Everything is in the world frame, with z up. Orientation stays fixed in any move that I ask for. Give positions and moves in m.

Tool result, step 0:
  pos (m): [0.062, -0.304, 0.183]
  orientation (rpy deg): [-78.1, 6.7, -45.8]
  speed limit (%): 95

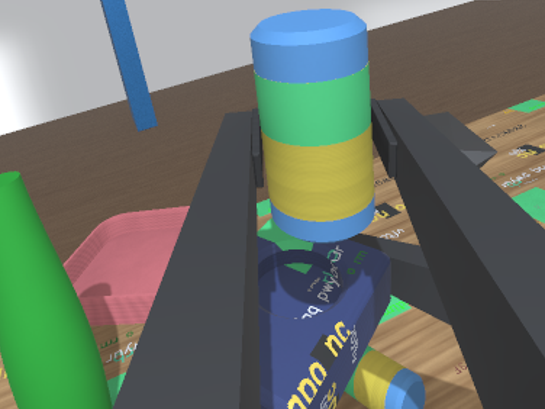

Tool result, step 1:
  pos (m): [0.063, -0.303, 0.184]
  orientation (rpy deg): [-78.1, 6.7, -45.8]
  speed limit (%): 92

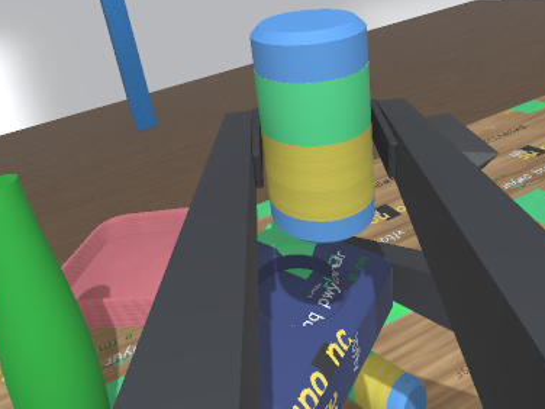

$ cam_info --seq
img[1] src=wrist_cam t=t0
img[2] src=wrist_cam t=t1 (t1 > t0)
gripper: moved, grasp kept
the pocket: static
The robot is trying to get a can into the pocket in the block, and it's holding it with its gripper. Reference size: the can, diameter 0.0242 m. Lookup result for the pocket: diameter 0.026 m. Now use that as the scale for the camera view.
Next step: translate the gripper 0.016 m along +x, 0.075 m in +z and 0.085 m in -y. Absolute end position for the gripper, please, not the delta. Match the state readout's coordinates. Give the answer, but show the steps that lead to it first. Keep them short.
Now at [0.063, -0.303, 0.184]
Move by [0.016, -0.085, 0.075]
x: 0.063 + 0.016 = 0.079
y: -0.303 - 0.085 = -0.388
z: 0.184 + 0.075 = 0.259
Answer: [0.079, -0.388, 0.259]
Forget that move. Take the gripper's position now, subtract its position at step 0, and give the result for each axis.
[0.001, 0.001, 0.001]
